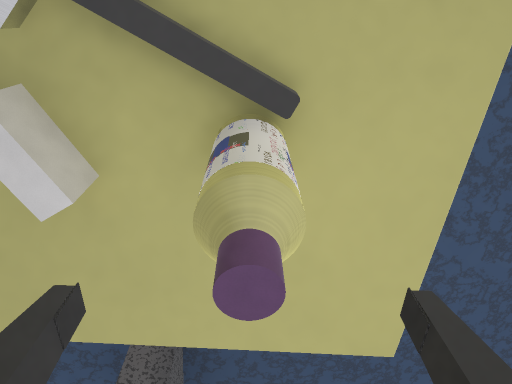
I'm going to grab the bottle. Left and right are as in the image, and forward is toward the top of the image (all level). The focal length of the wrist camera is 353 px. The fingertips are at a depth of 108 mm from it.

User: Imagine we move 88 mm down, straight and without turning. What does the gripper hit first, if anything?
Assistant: Nothing

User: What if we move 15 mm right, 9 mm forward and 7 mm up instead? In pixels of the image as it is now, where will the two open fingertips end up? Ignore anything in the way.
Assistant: (117, 289) and (471, 294)

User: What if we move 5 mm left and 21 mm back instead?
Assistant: (82, 346) and (377, 349)

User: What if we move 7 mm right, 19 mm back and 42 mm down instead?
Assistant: (150, 261) and (375, 265)

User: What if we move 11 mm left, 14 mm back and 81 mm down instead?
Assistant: (133, 208) and (319, 212)

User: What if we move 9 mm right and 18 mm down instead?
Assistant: (131, 260) and (409, 264)

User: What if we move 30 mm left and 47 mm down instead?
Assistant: (58, 217) and (290, 221)

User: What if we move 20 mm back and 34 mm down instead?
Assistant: (128, 275) and (363, 279)

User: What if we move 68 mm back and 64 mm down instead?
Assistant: (159, 307) and (336, 309)
